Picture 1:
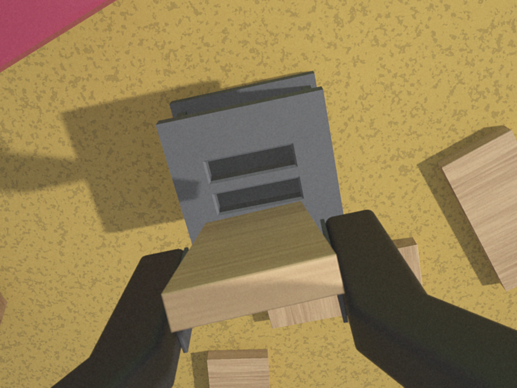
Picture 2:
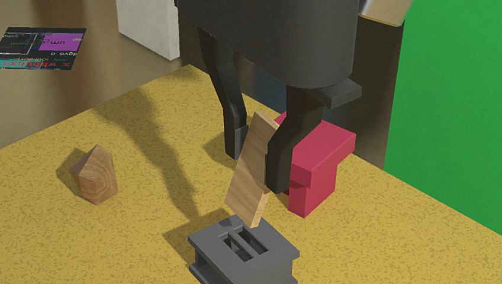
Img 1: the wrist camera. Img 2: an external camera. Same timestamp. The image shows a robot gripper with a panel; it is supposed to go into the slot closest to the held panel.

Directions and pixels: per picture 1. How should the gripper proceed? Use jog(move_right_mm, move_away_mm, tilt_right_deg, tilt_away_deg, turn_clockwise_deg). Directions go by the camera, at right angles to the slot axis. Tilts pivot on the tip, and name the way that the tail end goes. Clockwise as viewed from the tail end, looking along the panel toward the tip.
jog(0.6, 2.9, 0, 17, 1)
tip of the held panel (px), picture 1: [255, 222]
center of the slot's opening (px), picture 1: [257, 196]
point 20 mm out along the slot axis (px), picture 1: [257, 226]
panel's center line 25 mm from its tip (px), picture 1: [254, 242]
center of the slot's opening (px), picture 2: [236, 246]
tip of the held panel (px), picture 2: [240, 214]
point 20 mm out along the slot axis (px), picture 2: [236, 220]
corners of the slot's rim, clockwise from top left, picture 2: [219, 236], [227, 232], [253, 257], [244, 261]
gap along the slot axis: 23.3 mm
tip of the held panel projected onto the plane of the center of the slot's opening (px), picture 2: [240, 244]
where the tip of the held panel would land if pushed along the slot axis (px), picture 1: [256, 187]

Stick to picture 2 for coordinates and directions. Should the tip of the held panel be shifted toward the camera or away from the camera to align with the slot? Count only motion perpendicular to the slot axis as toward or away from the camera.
toward

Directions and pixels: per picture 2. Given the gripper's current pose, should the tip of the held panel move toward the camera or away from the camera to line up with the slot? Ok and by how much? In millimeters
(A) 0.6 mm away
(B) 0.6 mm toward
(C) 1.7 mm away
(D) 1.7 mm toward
D
